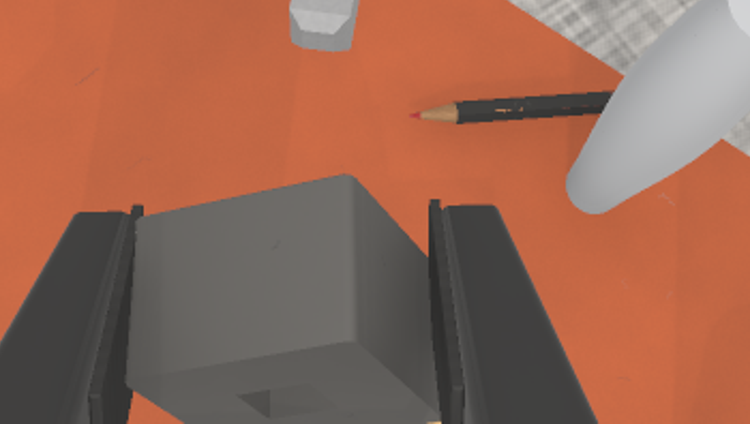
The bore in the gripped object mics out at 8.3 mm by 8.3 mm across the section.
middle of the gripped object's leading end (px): (289, 241)
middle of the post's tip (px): (317, 41)
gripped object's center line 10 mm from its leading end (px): (289, 326)
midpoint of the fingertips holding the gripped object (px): (287, 253)
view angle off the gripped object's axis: 65°
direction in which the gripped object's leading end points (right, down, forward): [-0.03, -0.80, 0.60]
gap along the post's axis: 27.0 mm
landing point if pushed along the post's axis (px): (328, 42)

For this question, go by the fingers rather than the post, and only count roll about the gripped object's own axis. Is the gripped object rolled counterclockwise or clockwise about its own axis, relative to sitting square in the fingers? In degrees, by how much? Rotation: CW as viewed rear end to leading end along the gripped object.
counterclockwise, 23°

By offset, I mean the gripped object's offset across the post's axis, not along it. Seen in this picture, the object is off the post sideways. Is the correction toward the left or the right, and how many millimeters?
Toward the left, 1.3 mm

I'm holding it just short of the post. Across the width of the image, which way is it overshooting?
To the right.

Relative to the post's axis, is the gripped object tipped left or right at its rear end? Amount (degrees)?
right, 10°

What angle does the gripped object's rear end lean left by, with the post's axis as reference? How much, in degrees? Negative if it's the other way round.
-10

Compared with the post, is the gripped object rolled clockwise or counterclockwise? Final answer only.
counterclockwise

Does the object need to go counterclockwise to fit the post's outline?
No

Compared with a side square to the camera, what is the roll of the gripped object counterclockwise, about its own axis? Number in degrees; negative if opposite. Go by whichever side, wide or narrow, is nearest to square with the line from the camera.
25
